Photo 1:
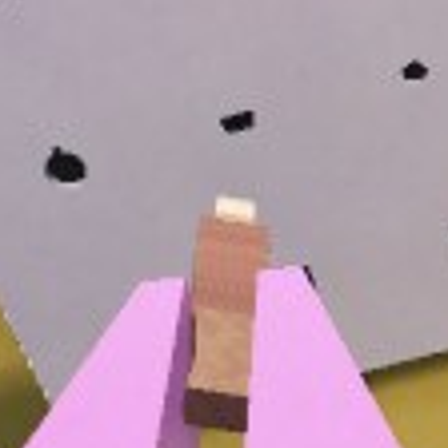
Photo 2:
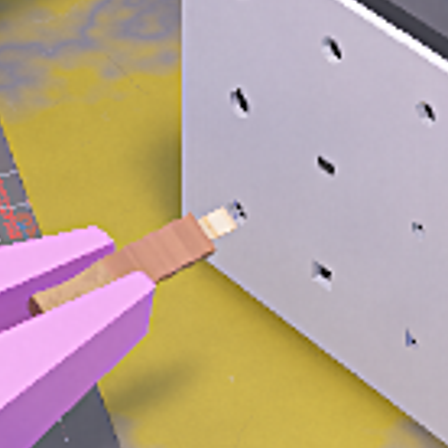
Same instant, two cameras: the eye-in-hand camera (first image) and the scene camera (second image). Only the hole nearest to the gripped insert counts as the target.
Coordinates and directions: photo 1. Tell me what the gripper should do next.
Roll the gripped insert 29° counterclockwise, as seen from its tail end. Then slide it straight in.
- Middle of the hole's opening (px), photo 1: (238, 122)
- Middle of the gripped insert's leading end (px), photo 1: (235, 206)
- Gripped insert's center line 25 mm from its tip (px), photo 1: (229, 295)
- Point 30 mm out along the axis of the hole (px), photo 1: (234, 210)
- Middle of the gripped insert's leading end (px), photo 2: (228, 219)
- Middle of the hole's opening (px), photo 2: (326, 166)
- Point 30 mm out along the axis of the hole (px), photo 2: (224, 221)
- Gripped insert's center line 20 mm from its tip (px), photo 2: (157, 257)
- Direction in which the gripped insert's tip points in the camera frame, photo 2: [0.78, -0.40, 0.48]
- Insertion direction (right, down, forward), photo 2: [0.77, -0.41, 0.49]
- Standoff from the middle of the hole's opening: 29 mm
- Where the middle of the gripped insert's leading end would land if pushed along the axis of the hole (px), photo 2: (326, 166)
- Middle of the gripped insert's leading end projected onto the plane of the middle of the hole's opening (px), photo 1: (238, 123)
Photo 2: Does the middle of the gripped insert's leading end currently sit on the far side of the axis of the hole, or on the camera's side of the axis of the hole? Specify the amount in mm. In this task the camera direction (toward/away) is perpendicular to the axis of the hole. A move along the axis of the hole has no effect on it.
0 mm
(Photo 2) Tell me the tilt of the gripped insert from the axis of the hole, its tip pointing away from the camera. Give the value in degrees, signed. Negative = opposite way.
0
